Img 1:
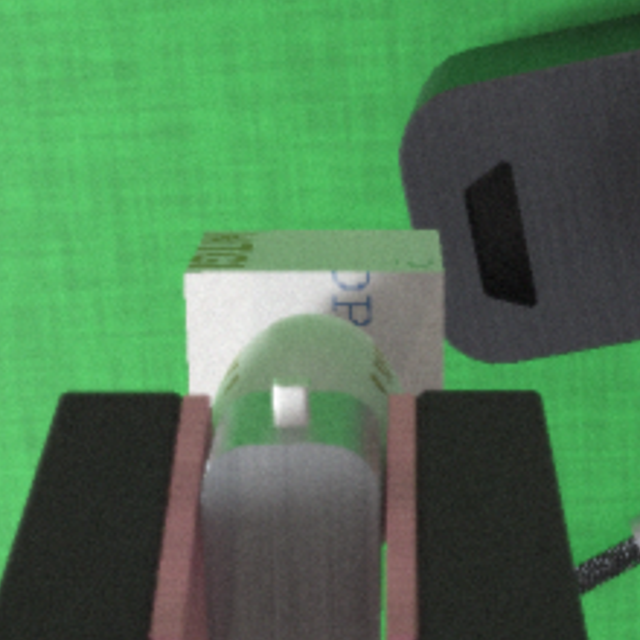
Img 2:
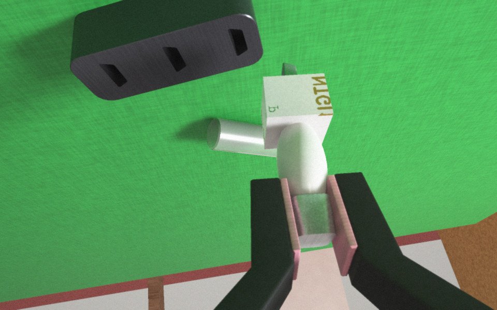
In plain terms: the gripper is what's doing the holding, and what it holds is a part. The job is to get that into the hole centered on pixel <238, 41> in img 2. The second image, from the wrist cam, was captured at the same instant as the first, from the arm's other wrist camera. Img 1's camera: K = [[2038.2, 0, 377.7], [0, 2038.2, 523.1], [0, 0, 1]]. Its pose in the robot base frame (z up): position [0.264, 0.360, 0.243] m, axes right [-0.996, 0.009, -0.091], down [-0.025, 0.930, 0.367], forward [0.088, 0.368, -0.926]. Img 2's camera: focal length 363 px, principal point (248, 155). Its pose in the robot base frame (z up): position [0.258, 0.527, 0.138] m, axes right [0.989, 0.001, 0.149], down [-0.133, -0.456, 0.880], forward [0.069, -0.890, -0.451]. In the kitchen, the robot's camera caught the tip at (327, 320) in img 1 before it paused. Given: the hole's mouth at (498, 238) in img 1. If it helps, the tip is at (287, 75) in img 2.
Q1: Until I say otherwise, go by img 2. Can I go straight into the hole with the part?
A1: No. Swing the part's rear end 4.4° right, pivoting on its tip. Turn it 11.7° counterclockwise, as seen from its rear end. Move the part 16 mm left. Then slide it straight in.

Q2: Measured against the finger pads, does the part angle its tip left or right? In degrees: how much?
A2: 0.0°

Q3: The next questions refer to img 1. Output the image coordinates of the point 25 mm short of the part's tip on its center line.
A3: (316, 396)

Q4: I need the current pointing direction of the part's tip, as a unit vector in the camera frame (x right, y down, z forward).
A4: [0.02, -0.36, 0.93]

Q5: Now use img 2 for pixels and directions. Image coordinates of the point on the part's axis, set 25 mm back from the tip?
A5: (296, 130)

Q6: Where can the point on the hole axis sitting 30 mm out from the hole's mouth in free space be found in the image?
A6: (249, 99)

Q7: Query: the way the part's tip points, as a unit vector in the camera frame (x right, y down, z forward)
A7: [-0.07, -0.89, 0.45]

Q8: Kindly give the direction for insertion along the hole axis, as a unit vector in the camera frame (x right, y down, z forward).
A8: [-0.15, -0.88, 0.45]

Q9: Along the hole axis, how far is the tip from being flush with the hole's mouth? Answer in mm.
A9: 23 mm

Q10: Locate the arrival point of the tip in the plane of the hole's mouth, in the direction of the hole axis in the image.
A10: (276, 32)

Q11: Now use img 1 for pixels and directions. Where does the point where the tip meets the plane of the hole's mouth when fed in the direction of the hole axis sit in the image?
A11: (351, 262)

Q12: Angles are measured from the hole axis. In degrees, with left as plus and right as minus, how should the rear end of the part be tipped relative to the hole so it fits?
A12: +4.4°

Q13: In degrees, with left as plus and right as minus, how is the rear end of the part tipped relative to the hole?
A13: -4.4°
